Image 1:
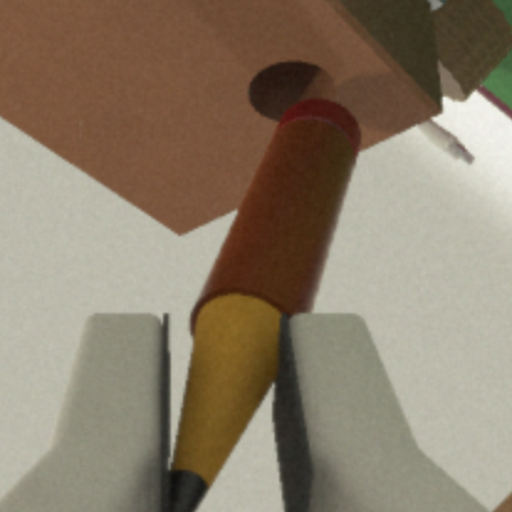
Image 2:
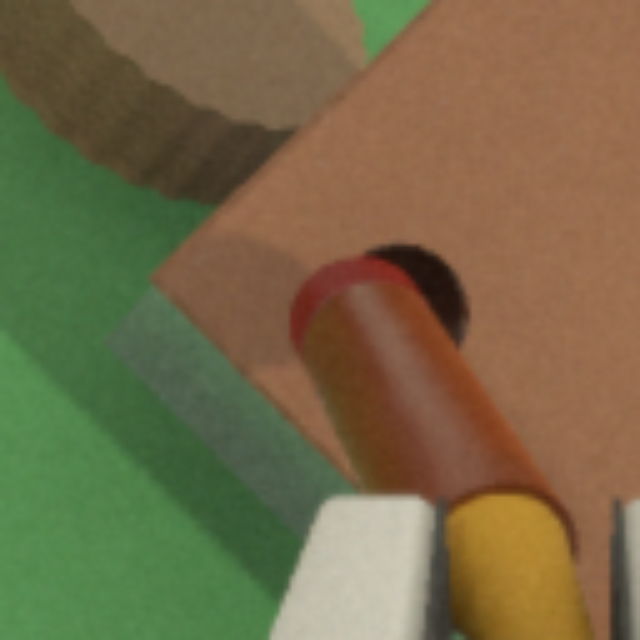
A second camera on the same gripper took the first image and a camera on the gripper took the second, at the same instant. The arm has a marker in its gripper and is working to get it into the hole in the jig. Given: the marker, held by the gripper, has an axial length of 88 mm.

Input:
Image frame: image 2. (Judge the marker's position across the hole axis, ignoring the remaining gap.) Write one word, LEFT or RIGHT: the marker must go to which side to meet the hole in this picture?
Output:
RIGHT
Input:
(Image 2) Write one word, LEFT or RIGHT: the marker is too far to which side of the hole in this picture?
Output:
LEFT
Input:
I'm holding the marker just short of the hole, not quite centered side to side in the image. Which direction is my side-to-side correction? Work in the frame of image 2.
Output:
Rightward.
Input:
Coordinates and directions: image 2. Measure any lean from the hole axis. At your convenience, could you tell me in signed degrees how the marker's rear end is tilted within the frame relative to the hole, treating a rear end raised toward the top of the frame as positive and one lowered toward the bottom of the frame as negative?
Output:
-20°
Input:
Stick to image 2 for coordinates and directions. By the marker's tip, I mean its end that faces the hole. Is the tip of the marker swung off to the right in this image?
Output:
No.
